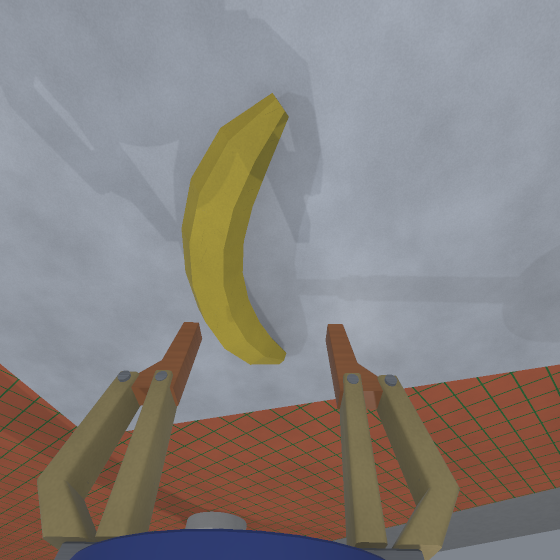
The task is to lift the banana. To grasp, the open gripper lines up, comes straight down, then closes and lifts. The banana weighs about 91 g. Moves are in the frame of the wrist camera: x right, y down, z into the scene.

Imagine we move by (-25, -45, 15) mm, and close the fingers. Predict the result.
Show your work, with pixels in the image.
Open fingertips: (165, 249) and (278, 250)
Their height above the table: 6 mm
Way in: clear.
The fingers overlap it by 23 mm from their tips.
Width at the pads: 33 mm
Once gripped, the pads press on it about 5° from head-on.
Weight: about 91 g
Center of mass: (230, 271), 13 mm horizontally from the middle of where it's gripped
The pads can hold that.
Answer: It's held firmly, and lifts cleanly.
